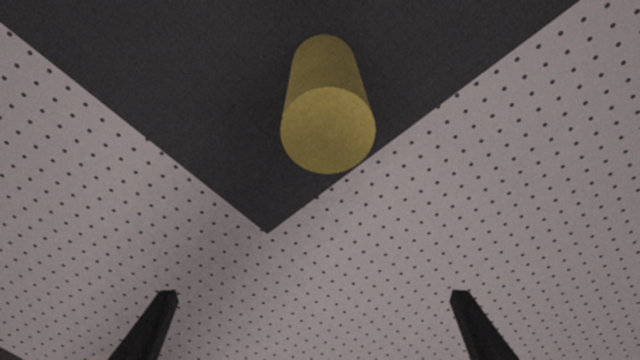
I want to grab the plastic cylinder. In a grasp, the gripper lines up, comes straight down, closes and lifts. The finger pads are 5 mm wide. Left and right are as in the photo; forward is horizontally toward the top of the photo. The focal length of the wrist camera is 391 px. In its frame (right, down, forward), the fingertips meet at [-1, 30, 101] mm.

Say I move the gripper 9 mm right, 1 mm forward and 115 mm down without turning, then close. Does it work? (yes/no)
yes

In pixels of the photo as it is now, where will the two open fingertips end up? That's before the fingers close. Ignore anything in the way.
[263, 116] and [402, 117]

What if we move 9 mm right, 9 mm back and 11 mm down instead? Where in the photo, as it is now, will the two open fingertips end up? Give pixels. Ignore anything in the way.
[226, 285] and [464, 285]

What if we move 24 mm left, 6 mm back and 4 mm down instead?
[100, 299] and [356, 299]

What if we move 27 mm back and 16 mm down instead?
[208, 313] and [421, 312]

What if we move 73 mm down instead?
[230, 157] and [399, 158]

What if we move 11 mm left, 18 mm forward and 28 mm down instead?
[157, 178] and [397, 178]

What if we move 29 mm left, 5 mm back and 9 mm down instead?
[86, 283] and [334, 283]
